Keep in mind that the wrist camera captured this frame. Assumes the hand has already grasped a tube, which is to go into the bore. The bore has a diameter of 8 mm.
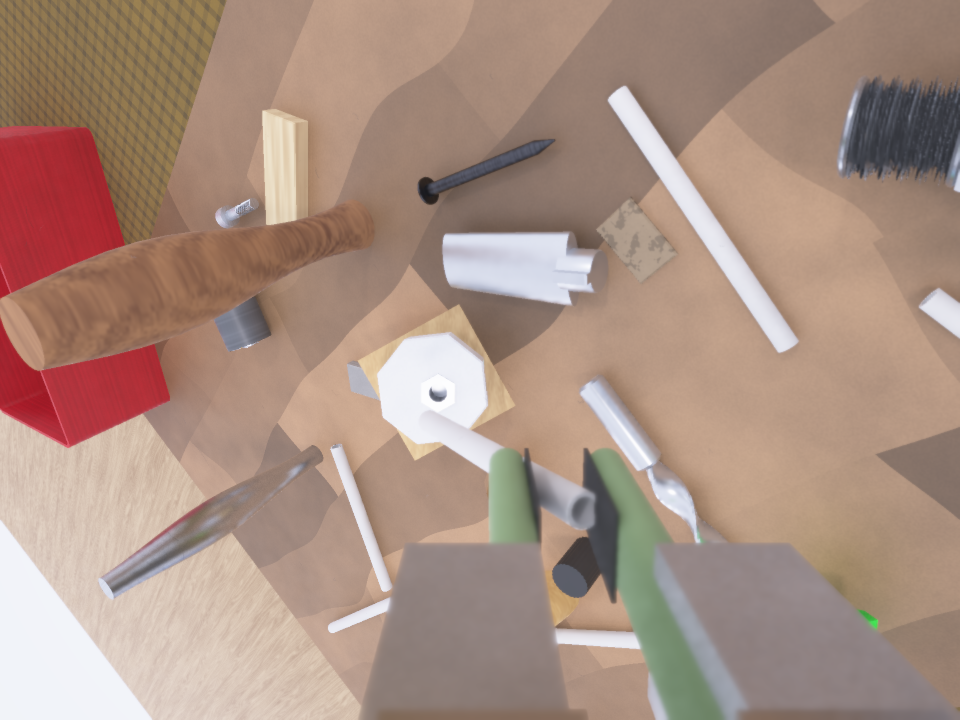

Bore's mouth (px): [438, 393]
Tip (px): [429, 421]
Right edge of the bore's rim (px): [447, 393]
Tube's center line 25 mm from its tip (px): [453, 435]
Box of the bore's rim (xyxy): [428, 383, 447, 402]
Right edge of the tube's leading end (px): [439, 420]

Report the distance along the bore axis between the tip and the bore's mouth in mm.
Hard to tell from nearly end-on: roughly 49 to 79 mm. A side view would settle it.
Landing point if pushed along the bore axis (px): [443, 392]
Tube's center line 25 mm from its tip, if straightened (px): [421, 437]
